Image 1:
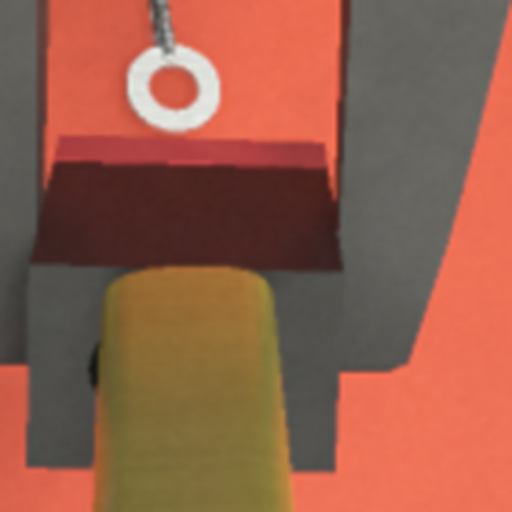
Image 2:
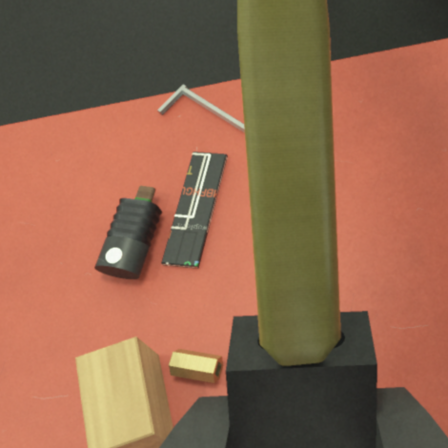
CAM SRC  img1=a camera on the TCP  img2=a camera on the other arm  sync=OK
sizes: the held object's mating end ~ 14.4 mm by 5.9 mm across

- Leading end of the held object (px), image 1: (187, 286)
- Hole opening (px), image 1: (184, 371)
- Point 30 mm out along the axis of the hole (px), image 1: (179, 497)
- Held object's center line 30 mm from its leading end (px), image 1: (191, 437)
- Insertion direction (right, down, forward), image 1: [-0.07, -0.24, 0.97]
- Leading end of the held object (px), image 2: (301, 359)
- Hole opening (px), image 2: (301, 338)
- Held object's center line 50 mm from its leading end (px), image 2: (286, 78)
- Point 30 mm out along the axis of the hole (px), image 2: (297, 191)
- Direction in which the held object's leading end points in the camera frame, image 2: [0.03, 0.96, 0.28]
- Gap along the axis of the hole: 0.9 mm
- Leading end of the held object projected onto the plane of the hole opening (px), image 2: (301, 363)
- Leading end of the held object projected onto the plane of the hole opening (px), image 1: (187, 283)
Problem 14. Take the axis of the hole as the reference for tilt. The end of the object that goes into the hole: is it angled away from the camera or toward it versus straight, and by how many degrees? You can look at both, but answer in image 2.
Toward the camera, 5.4°
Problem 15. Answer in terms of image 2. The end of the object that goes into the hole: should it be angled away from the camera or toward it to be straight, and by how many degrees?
Away from the camera, 5.4°
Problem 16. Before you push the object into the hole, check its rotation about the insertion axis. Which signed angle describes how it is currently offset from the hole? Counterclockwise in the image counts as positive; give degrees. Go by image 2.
+3.2°
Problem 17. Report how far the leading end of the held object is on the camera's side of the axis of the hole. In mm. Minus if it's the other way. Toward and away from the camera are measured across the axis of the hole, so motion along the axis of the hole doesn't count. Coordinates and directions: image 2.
7.9
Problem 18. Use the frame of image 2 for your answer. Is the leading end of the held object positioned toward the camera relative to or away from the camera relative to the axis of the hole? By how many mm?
Toward, 7.9 mm
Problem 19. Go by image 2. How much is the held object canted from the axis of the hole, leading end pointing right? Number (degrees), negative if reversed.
1.4
